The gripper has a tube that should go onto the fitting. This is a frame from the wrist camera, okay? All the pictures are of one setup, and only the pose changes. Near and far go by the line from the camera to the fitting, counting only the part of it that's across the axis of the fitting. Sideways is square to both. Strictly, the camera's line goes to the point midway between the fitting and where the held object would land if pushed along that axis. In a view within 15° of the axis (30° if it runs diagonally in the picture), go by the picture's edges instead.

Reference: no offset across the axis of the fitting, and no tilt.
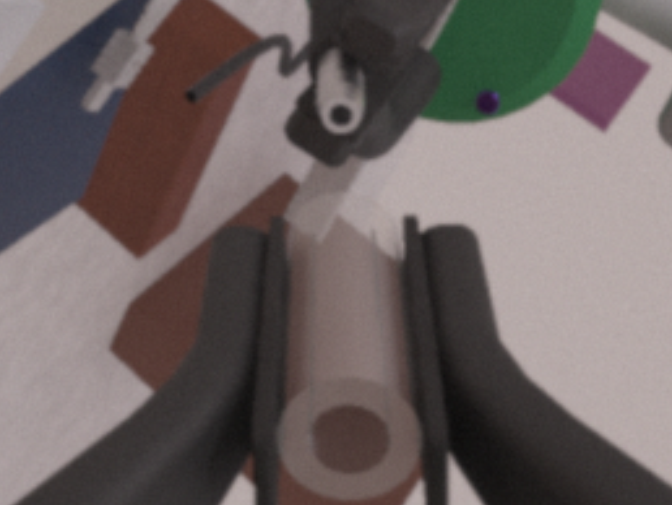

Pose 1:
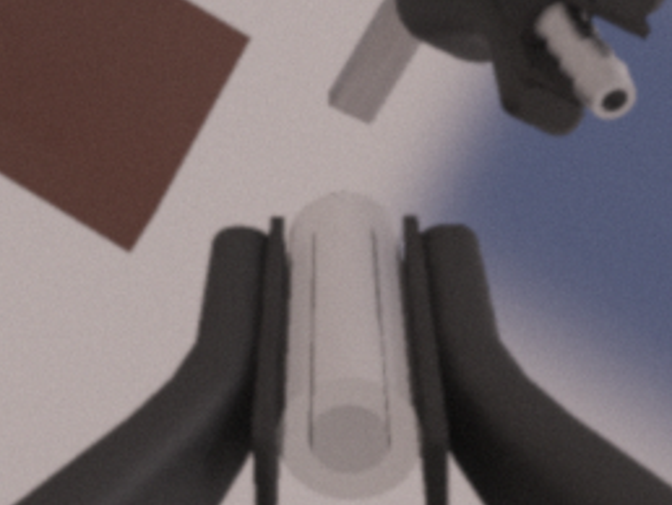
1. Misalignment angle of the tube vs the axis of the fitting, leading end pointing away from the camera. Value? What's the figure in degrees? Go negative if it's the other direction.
19

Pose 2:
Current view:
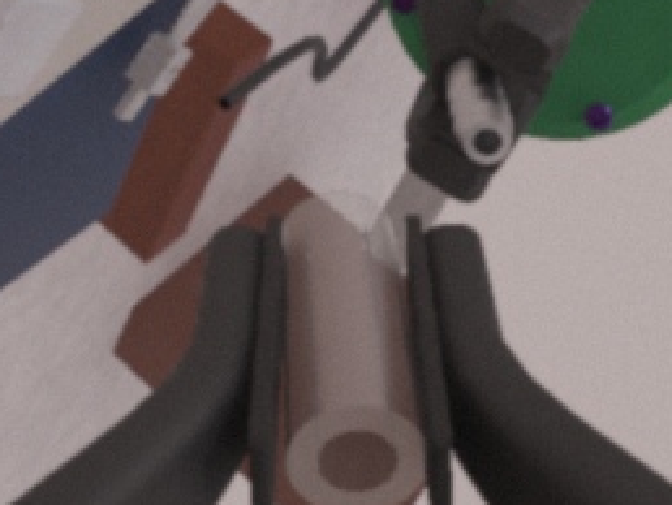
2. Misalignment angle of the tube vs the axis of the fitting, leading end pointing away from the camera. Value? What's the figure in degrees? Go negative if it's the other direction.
-6

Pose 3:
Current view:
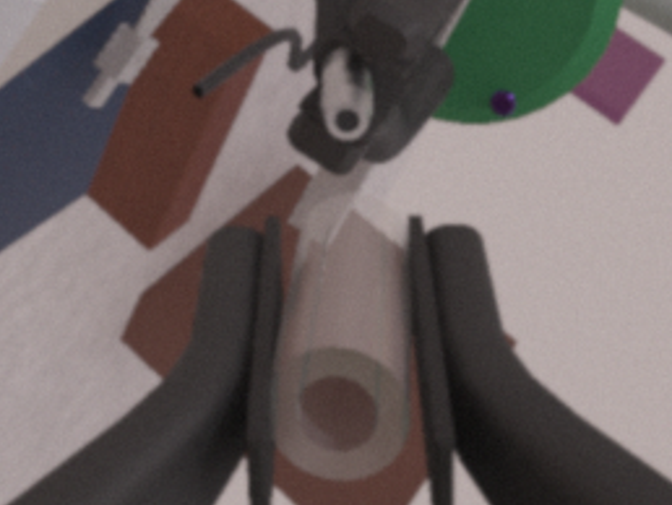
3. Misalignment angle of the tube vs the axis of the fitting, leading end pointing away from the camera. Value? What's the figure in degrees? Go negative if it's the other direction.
6

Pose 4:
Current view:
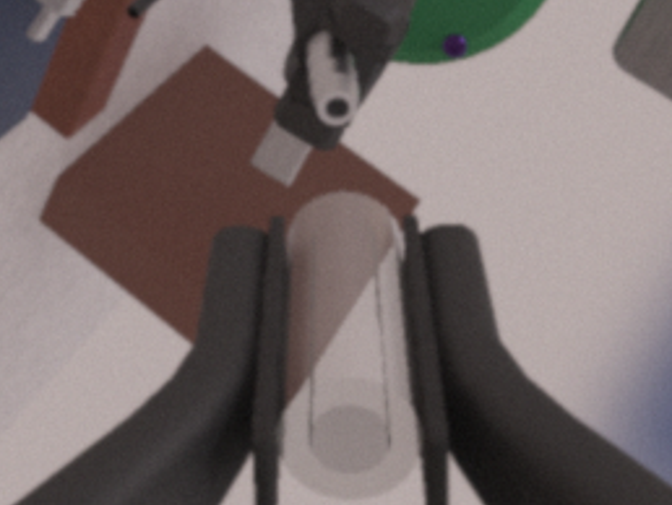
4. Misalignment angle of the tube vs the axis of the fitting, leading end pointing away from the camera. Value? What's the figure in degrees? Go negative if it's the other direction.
7

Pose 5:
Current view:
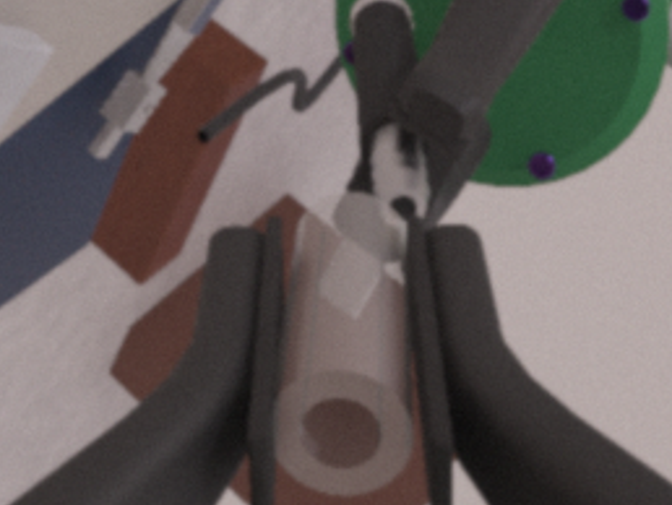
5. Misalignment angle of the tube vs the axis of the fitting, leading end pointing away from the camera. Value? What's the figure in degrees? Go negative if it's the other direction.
1
